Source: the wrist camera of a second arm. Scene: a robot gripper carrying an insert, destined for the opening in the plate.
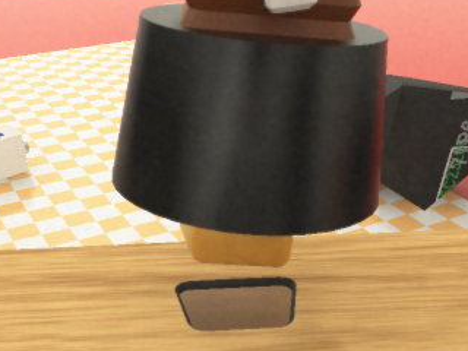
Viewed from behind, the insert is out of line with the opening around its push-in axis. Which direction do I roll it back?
Counterclockwise
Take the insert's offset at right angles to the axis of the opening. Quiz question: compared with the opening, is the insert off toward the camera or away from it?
Away from it
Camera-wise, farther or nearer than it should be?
Farther
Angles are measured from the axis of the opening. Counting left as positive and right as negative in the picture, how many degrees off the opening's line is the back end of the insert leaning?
-5°
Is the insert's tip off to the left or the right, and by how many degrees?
The left, 5°
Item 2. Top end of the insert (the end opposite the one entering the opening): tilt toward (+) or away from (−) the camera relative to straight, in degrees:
-3°
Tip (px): x=238, y=247
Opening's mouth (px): x=238, y=302
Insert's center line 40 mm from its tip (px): x=262, y=38
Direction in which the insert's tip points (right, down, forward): [-0.08, 0.82, 0.57]
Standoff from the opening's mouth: 12.3 mm
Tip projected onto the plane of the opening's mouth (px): x=237, y=295
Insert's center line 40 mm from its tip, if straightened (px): x=240, y=40
